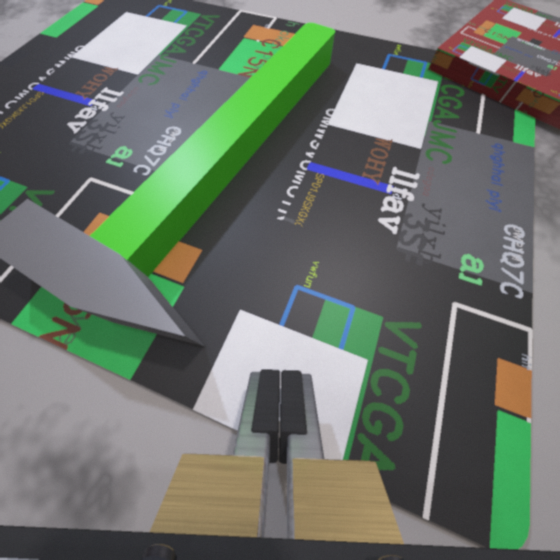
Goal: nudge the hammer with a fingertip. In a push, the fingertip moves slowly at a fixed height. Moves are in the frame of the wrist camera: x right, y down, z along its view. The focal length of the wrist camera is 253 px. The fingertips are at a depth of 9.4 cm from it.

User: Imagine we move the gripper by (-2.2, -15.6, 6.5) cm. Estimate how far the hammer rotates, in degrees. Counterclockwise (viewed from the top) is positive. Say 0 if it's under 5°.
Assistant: 15

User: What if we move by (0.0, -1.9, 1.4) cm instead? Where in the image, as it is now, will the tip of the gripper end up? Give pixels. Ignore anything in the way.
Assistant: (280, 324)
